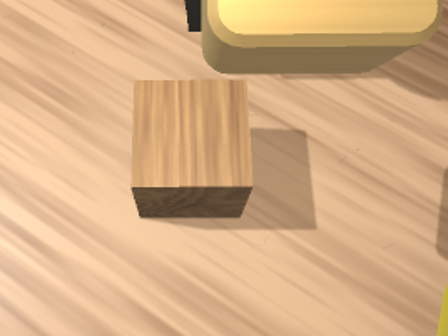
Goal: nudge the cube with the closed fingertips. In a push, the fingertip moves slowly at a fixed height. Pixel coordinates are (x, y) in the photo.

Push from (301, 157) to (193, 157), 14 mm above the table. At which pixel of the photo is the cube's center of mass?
(190, 152)

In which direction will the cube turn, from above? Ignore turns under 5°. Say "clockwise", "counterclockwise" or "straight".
straight
